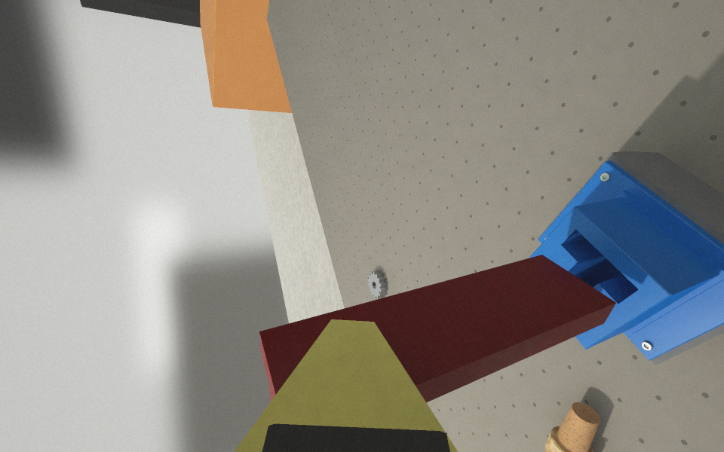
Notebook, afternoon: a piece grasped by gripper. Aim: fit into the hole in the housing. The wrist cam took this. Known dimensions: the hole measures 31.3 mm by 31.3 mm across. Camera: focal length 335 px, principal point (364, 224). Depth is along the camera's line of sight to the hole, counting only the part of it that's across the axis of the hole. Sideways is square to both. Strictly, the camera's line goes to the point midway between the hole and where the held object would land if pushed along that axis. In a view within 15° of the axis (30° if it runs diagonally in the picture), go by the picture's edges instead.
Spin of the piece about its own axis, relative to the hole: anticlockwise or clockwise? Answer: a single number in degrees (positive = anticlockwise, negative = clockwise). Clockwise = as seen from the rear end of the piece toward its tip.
+18
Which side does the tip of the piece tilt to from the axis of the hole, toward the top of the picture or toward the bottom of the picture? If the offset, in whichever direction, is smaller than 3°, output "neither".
neither
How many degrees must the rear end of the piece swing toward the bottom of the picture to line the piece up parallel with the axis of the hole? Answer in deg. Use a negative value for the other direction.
0
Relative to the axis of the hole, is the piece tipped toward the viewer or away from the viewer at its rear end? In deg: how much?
1° toward
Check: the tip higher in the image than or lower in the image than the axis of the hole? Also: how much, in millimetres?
7.6 mm lower
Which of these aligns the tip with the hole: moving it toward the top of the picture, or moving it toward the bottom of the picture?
Up
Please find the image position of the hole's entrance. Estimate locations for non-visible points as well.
(579, 279)
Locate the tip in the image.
(561, 306)
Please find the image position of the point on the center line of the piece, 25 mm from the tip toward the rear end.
(517, 323)
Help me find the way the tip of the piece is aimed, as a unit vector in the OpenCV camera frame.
[0.90, -0.15, 0.41]
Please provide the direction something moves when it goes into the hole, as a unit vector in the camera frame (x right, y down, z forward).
[0.90, -0.15, 0.40]
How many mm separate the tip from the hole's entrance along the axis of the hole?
17.5 mm
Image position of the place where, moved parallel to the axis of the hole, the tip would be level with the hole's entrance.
(588, 296)
